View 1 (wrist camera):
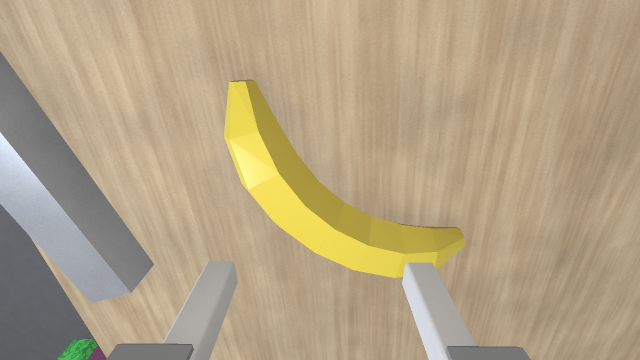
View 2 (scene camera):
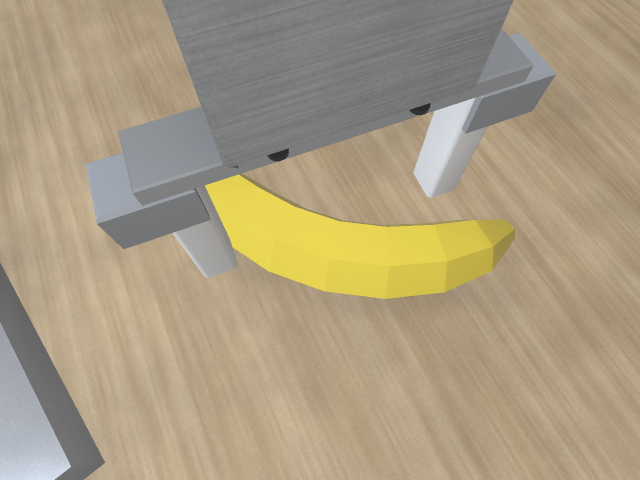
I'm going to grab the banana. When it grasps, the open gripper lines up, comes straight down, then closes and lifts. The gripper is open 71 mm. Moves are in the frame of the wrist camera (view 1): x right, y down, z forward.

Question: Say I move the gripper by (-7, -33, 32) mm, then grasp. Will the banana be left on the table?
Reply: No

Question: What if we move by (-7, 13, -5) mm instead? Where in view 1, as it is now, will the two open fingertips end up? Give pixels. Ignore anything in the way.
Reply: (216, 309) and (390, 310)

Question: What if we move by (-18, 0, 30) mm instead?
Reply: (219, 253) and (352, 254)

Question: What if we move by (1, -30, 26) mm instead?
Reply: (254, 197) and (390, 198)

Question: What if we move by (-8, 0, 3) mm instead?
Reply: (219, 270) and (381, 271)

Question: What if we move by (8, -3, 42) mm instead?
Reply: (272, 243) and (395, 244)

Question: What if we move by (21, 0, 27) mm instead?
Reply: (292, 255) and (427, 256)
